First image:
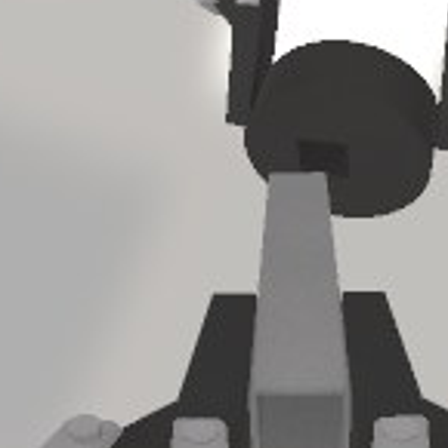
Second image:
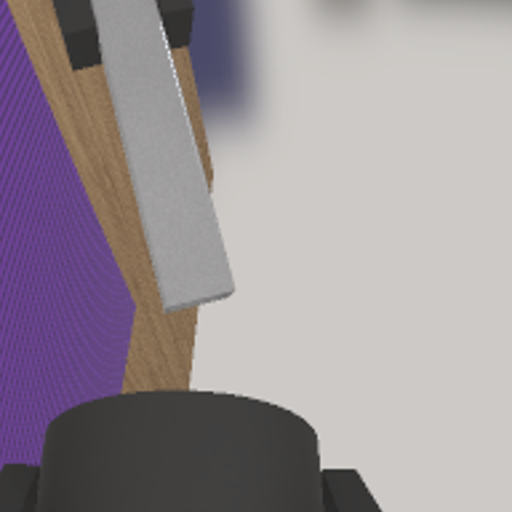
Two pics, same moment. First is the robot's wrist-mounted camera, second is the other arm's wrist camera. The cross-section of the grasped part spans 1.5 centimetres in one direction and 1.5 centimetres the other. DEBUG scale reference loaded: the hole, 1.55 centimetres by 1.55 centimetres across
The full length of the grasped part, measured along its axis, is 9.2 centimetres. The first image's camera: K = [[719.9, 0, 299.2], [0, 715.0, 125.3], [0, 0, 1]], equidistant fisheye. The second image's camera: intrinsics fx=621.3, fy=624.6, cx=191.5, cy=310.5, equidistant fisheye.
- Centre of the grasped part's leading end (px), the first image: (297, 199)
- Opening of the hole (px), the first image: (323, 159)
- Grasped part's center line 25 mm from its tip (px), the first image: (298, 239)
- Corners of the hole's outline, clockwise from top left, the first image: (296, 138), (347, 144), (349, 178), (301, 172)
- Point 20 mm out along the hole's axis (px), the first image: (308, 209)
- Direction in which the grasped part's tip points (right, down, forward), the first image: [-0.01, -0.28, 0.96]
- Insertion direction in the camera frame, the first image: [0.24, -0.70, 0.67]
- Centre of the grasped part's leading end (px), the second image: (198, 302)
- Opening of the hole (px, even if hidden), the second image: (198, 452)
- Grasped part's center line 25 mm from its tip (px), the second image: (170, 193)
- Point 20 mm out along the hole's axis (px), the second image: (199, 370)
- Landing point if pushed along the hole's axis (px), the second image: (198, 424)
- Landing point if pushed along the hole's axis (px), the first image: (321, 124)

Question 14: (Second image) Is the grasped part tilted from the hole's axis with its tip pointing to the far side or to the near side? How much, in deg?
30.1° to the far side

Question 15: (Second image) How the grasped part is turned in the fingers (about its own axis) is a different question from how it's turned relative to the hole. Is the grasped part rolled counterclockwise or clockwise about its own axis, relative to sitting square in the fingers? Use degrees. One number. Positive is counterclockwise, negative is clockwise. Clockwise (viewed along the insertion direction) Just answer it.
0.0

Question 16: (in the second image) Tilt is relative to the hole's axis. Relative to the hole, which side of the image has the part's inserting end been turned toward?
Right

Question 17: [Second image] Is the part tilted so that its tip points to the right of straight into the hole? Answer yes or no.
yes

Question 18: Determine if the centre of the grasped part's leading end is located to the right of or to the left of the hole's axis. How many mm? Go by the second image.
0.1 mm left

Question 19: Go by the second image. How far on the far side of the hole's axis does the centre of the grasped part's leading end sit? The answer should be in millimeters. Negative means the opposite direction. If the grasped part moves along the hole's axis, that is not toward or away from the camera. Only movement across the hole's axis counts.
-15.2

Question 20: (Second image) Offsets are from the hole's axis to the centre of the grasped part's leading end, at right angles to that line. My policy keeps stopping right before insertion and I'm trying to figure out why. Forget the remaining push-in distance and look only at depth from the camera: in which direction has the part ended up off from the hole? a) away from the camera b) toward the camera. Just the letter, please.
b
